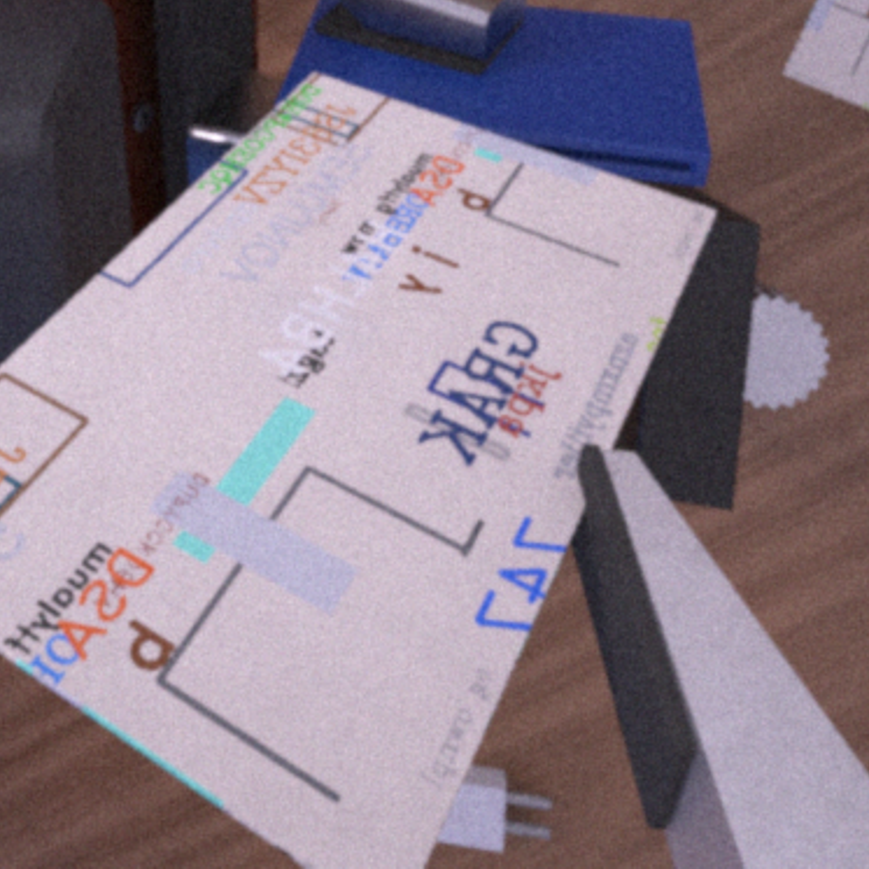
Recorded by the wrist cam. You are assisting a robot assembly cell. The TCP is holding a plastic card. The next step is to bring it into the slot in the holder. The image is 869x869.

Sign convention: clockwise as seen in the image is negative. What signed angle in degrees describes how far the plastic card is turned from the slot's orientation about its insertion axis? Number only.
-3

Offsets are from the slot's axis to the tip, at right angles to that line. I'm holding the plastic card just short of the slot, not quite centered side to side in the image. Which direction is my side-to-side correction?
Leftward.

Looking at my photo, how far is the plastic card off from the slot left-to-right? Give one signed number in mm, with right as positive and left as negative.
+2 mm

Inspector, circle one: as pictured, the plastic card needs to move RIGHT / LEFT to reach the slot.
Left

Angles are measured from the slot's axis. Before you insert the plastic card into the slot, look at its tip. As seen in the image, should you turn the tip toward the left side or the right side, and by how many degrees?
The left side, 18 degrees

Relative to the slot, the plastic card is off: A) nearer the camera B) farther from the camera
A

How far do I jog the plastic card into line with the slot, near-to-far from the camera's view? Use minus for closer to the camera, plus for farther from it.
+7 mm

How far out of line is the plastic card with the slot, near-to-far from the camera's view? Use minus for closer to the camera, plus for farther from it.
-7 mm
